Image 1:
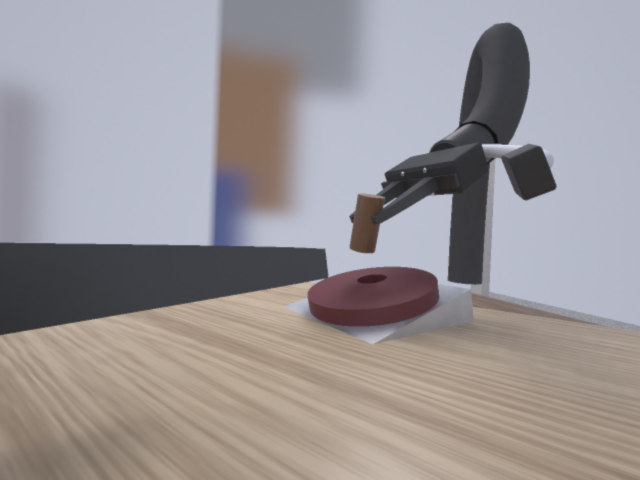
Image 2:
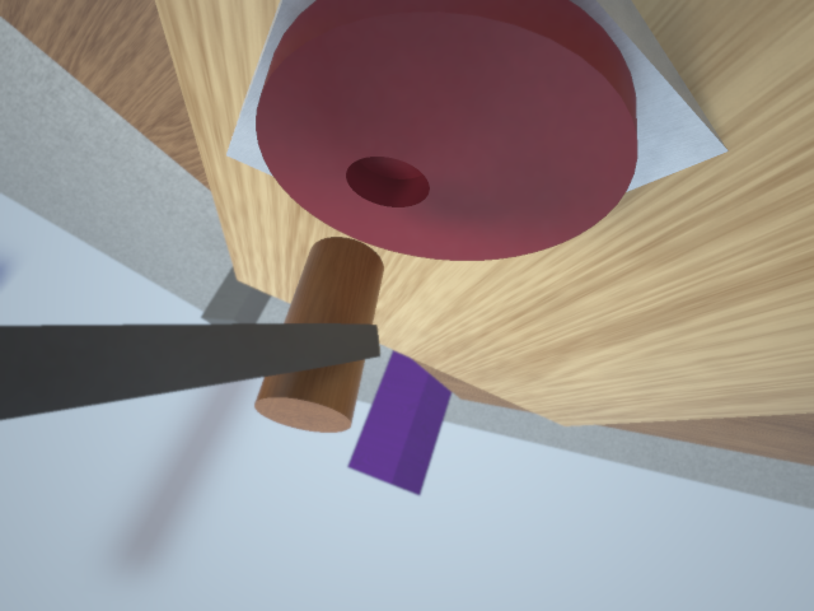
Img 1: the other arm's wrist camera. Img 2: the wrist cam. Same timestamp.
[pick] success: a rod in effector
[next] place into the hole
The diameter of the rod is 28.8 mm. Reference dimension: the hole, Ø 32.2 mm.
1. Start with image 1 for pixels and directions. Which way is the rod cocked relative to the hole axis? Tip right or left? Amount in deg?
17° left
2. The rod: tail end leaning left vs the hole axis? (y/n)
No
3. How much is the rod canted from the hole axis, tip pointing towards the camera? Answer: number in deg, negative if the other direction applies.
-5
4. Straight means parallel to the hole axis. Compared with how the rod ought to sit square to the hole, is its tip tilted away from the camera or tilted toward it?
Away from the camera
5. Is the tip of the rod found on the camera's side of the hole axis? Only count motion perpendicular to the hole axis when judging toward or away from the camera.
No
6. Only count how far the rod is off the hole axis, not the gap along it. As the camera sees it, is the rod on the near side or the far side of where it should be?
the far side
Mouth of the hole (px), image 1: (371,278)
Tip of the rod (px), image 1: (362,249)
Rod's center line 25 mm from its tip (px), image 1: (365,227)
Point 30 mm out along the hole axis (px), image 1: (368,251)
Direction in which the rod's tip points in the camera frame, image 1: [-0.13, 0.96, 0.26]
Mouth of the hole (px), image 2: (387,184)
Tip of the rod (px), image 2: (346,263)
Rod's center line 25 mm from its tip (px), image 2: (331,318)
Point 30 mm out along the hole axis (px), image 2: (374,256)
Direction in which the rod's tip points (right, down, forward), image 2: [0.13, -0.81, 0.57]
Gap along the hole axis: 30.8 mm
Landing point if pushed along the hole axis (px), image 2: (361,194)
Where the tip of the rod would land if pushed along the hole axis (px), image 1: (365,276)
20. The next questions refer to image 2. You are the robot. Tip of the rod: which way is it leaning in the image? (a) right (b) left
a
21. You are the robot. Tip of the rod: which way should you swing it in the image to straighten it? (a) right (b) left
b
